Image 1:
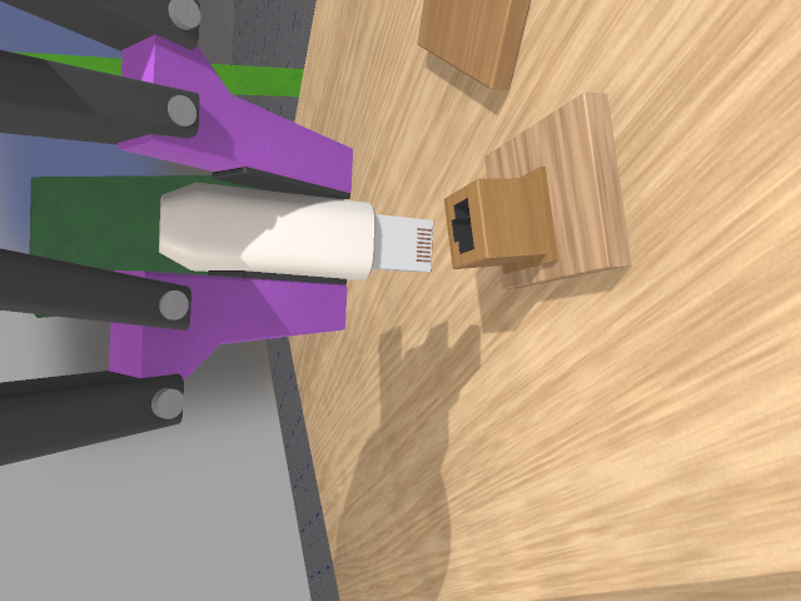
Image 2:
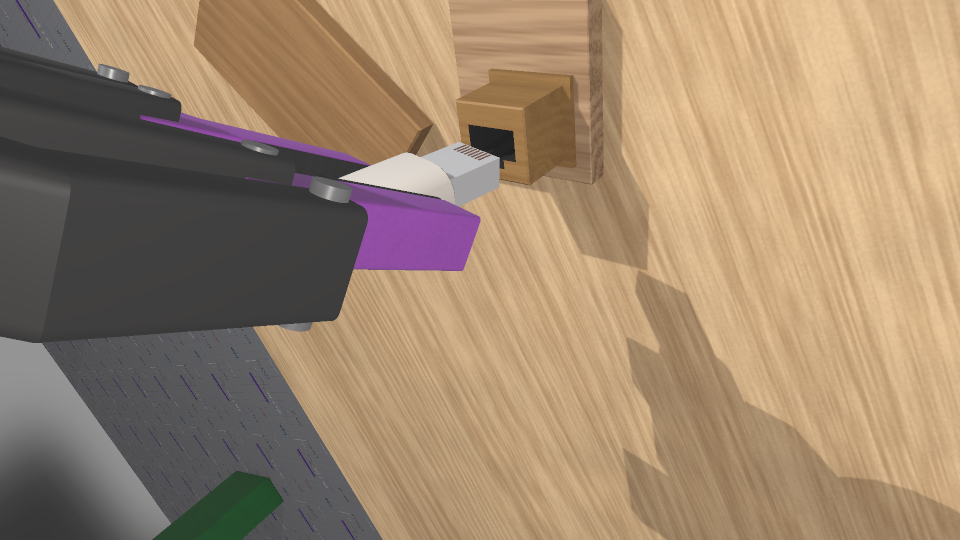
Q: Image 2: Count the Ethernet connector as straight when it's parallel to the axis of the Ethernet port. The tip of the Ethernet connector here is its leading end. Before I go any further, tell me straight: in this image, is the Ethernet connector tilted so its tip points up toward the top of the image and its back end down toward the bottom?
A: No

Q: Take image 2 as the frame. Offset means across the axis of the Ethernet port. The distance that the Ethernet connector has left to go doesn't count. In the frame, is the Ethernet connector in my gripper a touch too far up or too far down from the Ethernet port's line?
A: down

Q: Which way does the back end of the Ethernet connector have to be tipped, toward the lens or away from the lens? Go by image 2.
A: Toward the lens

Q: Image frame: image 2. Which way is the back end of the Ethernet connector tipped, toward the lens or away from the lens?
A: Away from the lens

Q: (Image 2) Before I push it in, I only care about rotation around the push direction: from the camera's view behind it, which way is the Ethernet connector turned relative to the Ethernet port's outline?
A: Clockwise

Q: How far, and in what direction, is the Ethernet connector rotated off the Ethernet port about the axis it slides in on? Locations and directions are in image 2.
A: 7 degrees clockwise

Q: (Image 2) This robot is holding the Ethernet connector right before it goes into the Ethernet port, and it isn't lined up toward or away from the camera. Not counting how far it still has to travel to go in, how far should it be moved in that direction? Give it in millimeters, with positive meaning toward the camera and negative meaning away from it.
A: -3.6 mm
